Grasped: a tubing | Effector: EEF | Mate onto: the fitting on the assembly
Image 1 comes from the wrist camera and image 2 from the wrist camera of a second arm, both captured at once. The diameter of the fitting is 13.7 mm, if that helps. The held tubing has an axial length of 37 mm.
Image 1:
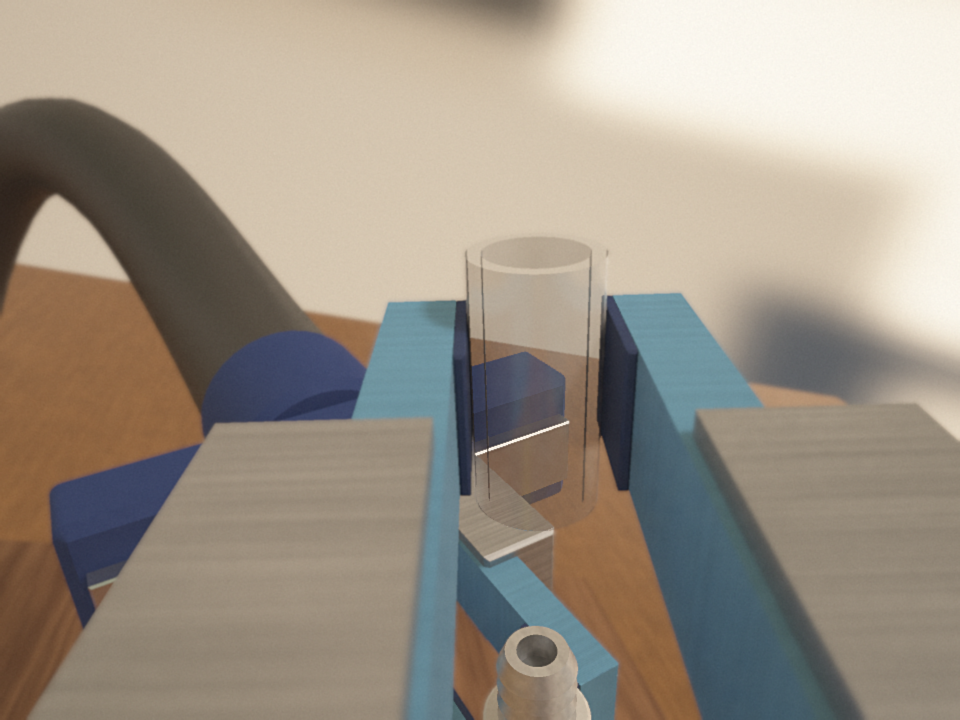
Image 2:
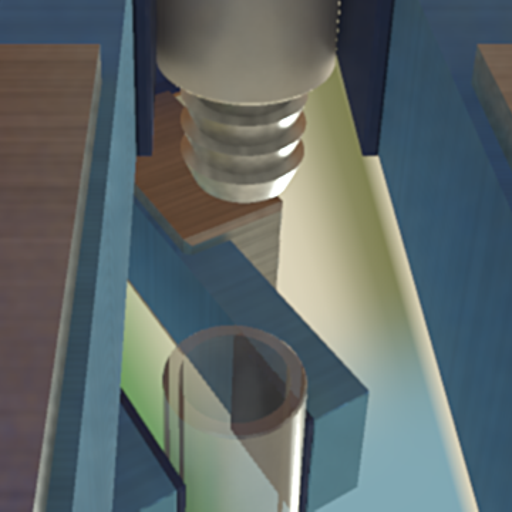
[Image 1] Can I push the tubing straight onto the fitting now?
Yes. It's lined up and straight, so guide it straight on.
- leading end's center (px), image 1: (536, 493)
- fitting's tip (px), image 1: (536, 650)
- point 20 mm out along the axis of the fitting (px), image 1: (536, 555)
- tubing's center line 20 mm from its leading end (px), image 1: (535, 371)
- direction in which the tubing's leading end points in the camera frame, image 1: [0.03, 0.91, 0.41]
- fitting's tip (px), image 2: (241, 172)
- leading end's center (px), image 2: (234, 377)
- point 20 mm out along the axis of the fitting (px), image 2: (237, 307)
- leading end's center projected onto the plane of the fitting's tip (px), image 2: (240, 172)
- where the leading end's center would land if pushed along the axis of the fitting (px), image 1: (536, 650)
